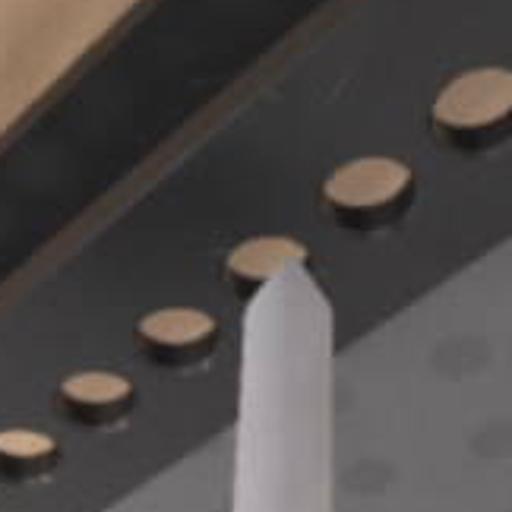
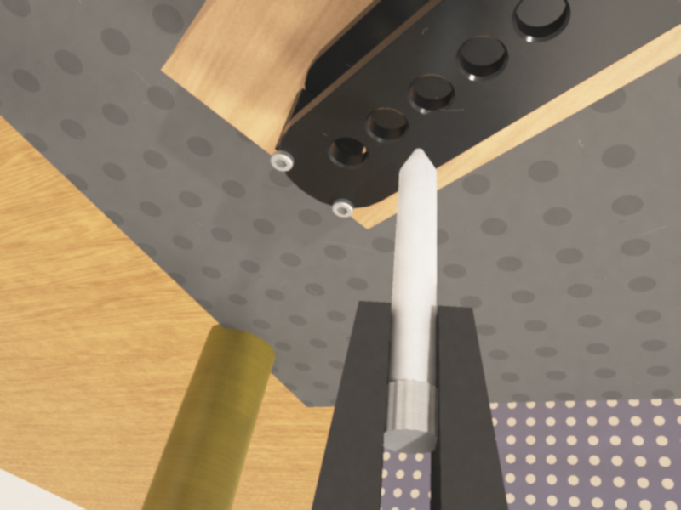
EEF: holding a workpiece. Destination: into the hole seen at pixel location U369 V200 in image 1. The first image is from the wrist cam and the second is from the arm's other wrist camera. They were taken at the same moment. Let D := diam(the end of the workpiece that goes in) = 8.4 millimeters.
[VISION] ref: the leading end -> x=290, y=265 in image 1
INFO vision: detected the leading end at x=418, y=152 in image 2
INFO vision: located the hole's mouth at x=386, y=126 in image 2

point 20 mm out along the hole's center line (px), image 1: x=392, y=337
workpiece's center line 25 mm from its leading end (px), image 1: x=284, y=454
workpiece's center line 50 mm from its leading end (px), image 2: x=413, y=335
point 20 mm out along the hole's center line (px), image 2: x=373, y=182
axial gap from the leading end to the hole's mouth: 8.9 mm
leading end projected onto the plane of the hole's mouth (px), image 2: x=422, y=127
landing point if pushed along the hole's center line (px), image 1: x=283, y=207
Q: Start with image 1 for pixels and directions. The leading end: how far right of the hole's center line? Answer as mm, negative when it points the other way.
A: -8.8
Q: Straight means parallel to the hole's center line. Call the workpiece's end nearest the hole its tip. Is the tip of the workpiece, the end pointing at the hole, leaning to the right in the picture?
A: Yes
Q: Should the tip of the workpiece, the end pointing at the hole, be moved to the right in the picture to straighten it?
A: No
